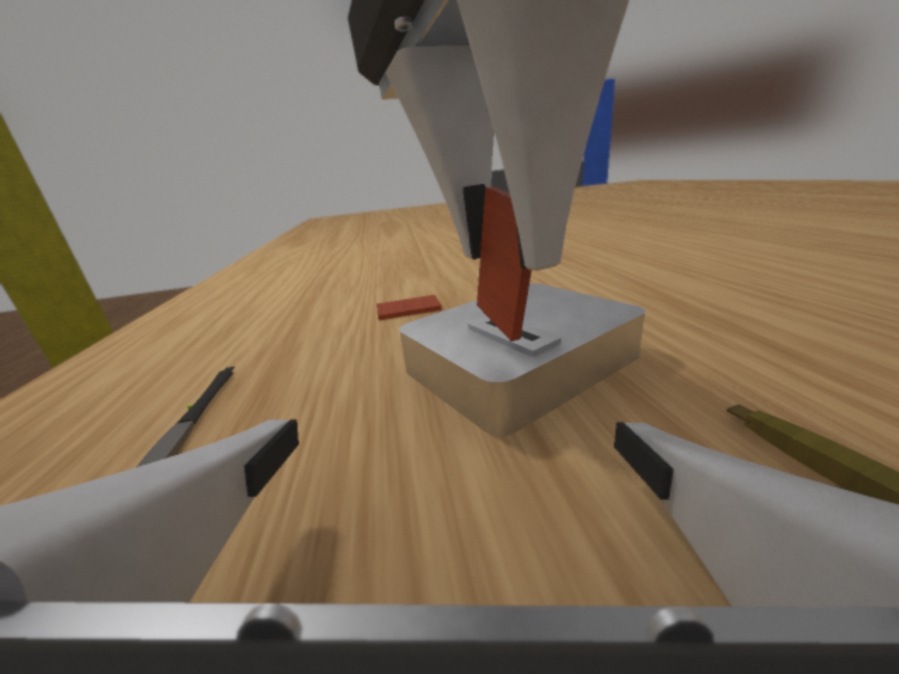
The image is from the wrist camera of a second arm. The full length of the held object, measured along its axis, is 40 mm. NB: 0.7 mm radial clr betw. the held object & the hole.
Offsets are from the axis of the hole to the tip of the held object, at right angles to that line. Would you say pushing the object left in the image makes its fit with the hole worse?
Yes

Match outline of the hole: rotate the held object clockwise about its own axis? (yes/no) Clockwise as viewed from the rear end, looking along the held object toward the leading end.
No

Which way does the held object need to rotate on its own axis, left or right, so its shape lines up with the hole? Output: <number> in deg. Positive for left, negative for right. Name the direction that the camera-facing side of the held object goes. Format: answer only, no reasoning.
-13

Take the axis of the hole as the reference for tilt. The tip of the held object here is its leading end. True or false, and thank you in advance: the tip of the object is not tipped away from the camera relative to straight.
False

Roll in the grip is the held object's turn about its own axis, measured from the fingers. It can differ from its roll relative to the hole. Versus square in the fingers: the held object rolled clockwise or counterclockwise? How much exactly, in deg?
Counterclockwise, 1°

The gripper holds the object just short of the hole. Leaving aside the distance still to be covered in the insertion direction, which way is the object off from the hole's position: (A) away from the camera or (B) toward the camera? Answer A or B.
B

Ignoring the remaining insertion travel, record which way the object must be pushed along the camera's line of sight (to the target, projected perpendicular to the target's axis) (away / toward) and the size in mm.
Away, 15 mm

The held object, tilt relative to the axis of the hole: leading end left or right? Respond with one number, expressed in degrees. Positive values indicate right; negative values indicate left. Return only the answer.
-8

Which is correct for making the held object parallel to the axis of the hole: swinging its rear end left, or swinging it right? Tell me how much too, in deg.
Left, 8°

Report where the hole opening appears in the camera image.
(511, 329)

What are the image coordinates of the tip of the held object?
(496, 321)

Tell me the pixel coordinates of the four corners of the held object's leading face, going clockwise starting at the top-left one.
(476, 305), (484, 304), (520, 340), (510, 342)

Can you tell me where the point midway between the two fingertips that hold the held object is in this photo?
(505, 261)

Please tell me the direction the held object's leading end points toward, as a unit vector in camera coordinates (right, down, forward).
[-0.03, 0.83, 0.56]

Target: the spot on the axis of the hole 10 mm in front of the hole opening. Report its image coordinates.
(510, 304)

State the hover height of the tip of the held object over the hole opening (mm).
10 mm

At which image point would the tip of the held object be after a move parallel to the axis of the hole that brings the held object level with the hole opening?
(498, 347)

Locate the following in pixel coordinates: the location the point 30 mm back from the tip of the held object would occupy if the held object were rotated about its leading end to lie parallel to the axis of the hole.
(492, 230)

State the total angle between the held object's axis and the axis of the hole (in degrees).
12°
